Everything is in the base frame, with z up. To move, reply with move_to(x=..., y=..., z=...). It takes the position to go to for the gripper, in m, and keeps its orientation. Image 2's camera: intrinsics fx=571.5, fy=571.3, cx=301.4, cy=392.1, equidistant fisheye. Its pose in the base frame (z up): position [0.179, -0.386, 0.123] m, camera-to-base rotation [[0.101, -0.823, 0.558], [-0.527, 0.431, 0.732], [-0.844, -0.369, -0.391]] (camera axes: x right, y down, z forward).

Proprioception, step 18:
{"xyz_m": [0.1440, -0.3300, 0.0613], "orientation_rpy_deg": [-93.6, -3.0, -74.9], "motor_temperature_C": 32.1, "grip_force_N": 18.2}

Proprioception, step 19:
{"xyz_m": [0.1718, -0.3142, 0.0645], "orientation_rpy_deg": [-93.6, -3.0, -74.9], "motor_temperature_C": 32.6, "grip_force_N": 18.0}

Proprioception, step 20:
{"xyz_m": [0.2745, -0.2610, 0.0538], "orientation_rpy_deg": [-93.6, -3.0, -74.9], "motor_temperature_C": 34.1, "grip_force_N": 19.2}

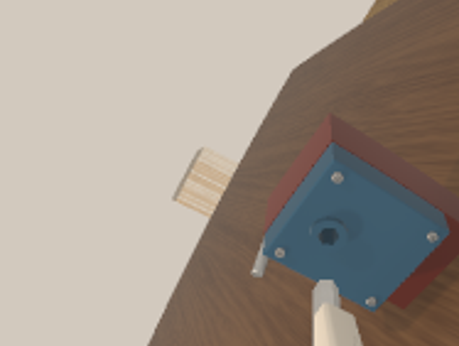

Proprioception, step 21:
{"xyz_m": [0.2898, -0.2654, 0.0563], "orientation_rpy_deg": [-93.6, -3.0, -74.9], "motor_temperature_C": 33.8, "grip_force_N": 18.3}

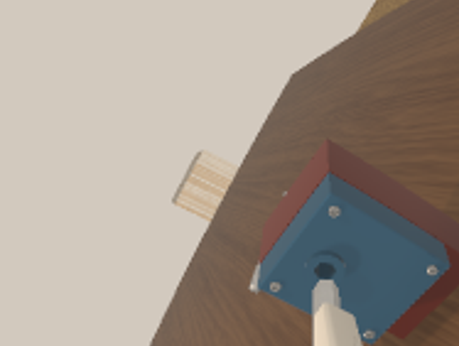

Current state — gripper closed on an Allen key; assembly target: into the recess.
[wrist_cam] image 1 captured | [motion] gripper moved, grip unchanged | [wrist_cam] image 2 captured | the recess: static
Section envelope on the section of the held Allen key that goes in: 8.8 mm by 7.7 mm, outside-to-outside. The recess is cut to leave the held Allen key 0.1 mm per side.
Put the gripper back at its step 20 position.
move_to(x=0.2745, y=-0.2610, z=0.0538)

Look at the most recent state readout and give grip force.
18.3 N
